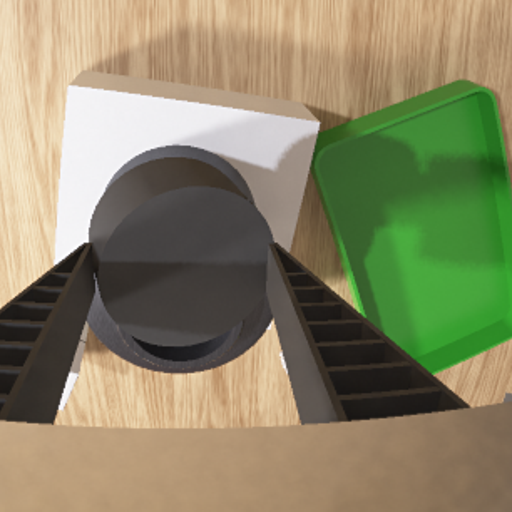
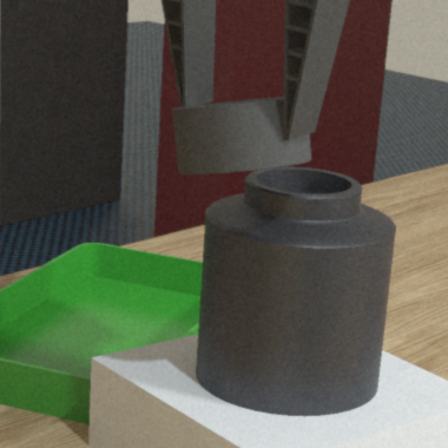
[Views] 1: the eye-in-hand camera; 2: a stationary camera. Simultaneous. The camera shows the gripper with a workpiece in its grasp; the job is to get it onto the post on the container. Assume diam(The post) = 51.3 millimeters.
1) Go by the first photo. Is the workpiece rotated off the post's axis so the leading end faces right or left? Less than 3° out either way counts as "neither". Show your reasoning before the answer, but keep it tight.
Leading end at [169, 234]
20 mm back along its center line: [184, 262]
If it were straight, that would be at [169, 262]
The difference has a component of 15.5 px right
At about 3.3 px/mm, that's 15.5 / 3.3 = 4.7 mm
Its back end leans asin(4.7 / 20) = 14° that way, so its leading end points left
=> left
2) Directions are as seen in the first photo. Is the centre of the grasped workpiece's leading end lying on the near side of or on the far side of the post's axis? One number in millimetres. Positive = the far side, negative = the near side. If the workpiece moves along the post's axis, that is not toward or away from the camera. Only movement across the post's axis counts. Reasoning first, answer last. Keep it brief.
The first photo: leading end at [169, 234], post at [180, 319]
The second photo: leading end at [244, 166], post at [304, 181]
Let g be the gap along the axis, d the offset away from the first photo's camera, and s the offset to the right in the first photo
s ≈ -3.4 mm
In the first photo it looks -28.5 mm out along the axis: 0.56 g + 0.83 d + 0.01 s = -28.5
In the second photo it looks 4.0 mm out along the axis: 0.97 g + 0.19 d + 0.15 s = 4.0
Solving: g = 13.1 mm, d = -43.1 mm
=> -43.1
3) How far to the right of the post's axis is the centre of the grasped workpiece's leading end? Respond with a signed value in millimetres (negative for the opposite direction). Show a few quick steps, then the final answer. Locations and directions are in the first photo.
Leading end at [169, 234], post at [180, 319]
Gap along the axis ≈ 13.4 mm
Pushed straight on, it lands at [169, 217]
Its miss has a component of 9.1 px left
Scale that way ≈ 2.69 px/mm
Offset = 9.1 / 2.69 = 3.4 mm
=> -3.4
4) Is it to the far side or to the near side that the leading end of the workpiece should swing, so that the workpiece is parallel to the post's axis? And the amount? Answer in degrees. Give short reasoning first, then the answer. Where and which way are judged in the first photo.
Leading end at [169, 234]
20 mm back along its center line: [184, 262]
If it were straight, that would be at [169, 262]
The difference has a component of 1.0 px to the far side
At about 2.89 px/mm, that's 1.0 / 2.89 = 0.3 mm
Its back end leans asin(0.3 / 20) = 1° that way, so its leading end points to the near side
=> far side, 1°
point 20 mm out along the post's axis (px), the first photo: [181, 350]
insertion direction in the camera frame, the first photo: [-0.09, -0.35, 0.93]
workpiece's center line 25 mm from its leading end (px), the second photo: [239, 104]
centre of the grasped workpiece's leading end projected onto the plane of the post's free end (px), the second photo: [242, 197]
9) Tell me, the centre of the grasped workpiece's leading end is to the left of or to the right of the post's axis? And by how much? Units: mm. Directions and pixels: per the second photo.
left, 25.4 mm
